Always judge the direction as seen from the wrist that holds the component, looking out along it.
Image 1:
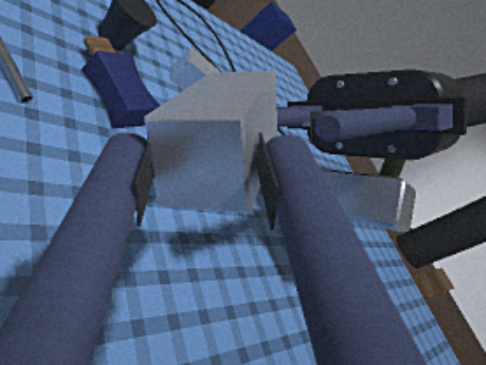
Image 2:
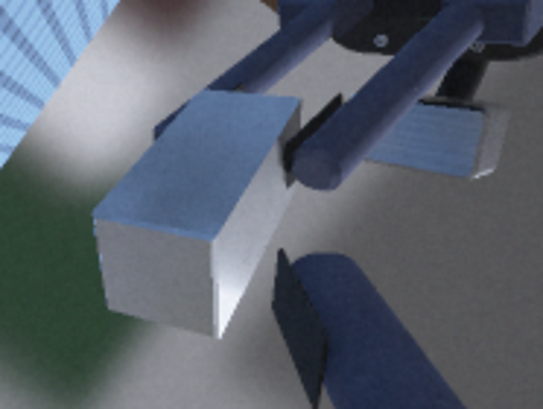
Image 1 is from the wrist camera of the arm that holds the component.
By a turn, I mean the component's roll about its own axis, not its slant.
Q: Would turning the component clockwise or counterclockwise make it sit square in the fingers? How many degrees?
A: Clockwise, 6 deg
